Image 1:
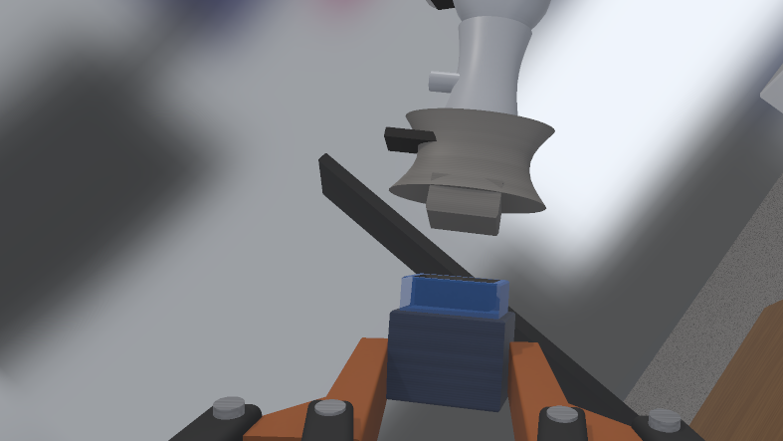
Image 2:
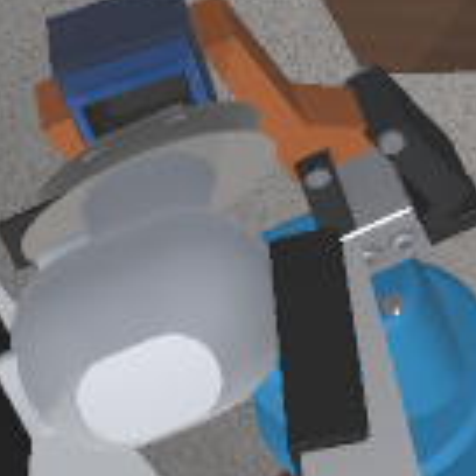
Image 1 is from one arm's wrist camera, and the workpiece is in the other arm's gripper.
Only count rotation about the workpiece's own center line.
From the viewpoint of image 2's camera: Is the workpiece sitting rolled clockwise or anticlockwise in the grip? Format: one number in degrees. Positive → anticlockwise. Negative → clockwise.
9
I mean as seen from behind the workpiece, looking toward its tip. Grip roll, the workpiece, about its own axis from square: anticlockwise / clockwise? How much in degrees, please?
Anticlockwise, 9°
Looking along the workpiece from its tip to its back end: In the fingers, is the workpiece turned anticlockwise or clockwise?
Clockwise
